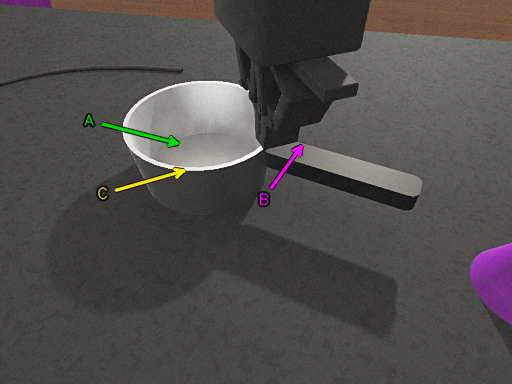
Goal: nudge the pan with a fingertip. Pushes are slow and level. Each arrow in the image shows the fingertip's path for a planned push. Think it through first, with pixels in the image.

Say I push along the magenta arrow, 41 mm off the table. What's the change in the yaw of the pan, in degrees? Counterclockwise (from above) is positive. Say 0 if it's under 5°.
Center of mass: (213, 154)
Path: (271, 187) to (301, 146)
Looking along the push, its line passes 70 mm right of the center of mass.
Pushing on the right turns it counterclockwise.
Answer: 26
